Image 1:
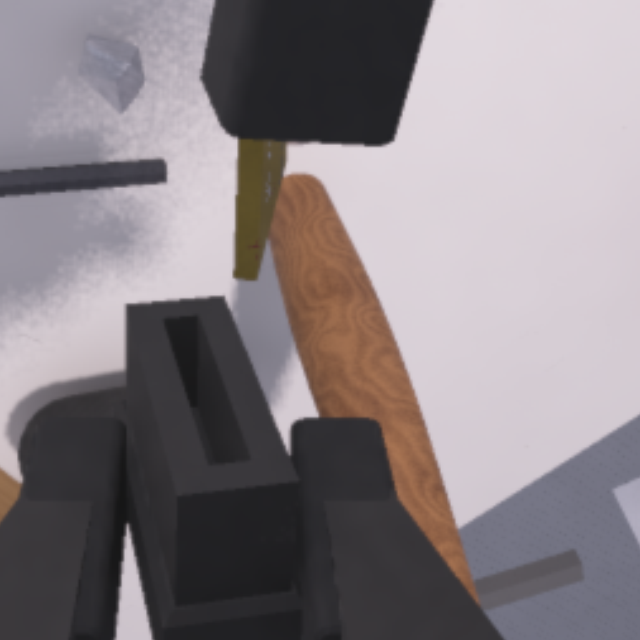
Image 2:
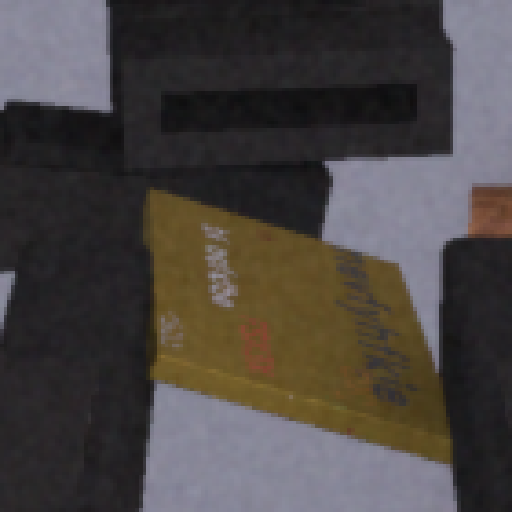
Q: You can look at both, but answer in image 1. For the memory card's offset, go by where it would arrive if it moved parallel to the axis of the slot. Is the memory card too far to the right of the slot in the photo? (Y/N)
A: Y
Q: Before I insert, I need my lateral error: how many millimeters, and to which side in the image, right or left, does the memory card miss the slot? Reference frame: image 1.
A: 5.3 mm, right
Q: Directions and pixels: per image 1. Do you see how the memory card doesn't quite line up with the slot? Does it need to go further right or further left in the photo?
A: It needs to go further left.
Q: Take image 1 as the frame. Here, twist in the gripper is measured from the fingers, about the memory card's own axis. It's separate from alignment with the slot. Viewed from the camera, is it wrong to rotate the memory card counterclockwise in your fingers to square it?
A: No
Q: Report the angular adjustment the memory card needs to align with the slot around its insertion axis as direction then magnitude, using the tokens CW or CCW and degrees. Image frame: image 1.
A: CCW 21
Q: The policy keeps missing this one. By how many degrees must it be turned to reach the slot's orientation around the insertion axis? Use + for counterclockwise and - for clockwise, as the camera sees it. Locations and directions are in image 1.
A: 21°
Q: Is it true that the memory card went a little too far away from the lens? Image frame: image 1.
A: No
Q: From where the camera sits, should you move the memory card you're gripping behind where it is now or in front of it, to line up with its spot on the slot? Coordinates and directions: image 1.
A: Behind
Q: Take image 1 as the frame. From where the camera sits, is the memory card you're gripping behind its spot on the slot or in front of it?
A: In front
